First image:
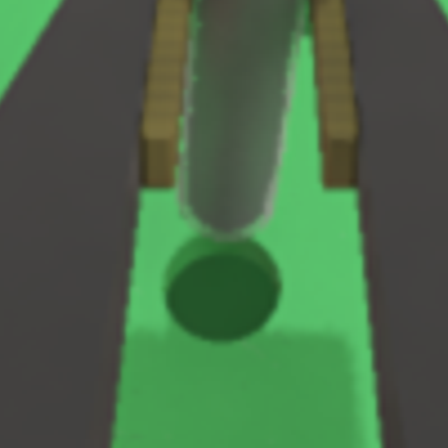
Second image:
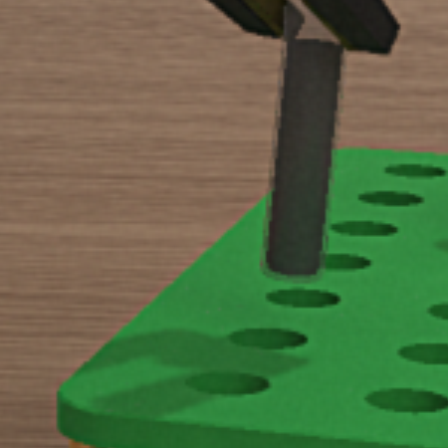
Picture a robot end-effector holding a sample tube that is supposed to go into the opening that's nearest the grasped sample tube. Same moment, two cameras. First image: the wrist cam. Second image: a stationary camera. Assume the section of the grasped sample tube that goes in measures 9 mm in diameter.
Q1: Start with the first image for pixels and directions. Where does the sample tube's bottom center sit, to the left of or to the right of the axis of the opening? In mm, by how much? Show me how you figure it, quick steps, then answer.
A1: Bottom at (225,202), opening at (222,285)
Gap along the axis ≈ 8.3 mm
Pushed straight in, it lands at (226,241)
Its miss has a component of 4.9 px to the right
Scale that way ≈ 10.59 px/mm
Offset = 4.9 / 10.59 = 0.5 mm
So: right, 0.5 mm
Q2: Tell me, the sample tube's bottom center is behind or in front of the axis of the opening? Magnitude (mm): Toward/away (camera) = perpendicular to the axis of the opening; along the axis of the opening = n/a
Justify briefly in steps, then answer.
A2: The first image: bottom at (225,202), opening at (222,285)
The second image: bottom at (291,275), opening at (267,338)
Let g be the gap along the axis, d the offset away from the first image's camera, and s the offset to the right in the first image
s ≈ 0.5 mm
In the first image it looks 7.5 mm out along the axis: 0.41 g + 0.91 d = 7.5
In the second image it looks 8.9 mm out along the axis: 0.97 g + 0.21 d - 0.15 s = 8.9
Solving: g = 8.3 mm, d = 4.5 mm
So: behind, 4.5 mm
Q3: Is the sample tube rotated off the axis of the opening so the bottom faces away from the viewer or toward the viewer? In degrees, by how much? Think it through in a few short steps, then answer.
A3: If it were straight, the sample tube would be seen about 26° from end-on
It's seen about 28° from end-on
Its rear end leans 28 - 26 = 2° away from the viewer, so its bottom points toward the viewer
So: toward, 2°
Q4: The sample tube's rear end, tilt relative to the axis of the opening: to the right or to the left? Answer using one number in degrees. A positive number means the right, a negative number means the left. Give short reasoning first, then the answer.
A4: Bottom at (225,202)
30 mm back along its center line: (246,23)
If it were straight, that would be at (223,31)
The difference has a component of 23.1 px to the right
At about 12.61 px/mm, that's 23.1 / 12.61 = 1.8 mm
Its rear end leans asin(1.8 / 30) = 3° that way, so its bottom points to the left
So: 3
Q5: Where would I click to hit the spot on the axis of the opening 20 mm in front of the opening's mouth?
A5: (220,188)
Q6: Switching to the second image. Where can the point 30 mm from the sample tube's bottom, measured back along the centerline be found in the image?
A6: (313,65)
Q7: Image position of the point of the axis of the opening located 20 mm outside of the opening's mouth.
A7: (272,198)
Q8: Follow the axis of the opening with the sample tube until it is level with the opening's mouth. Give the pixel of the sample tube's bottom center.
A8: (289,333)
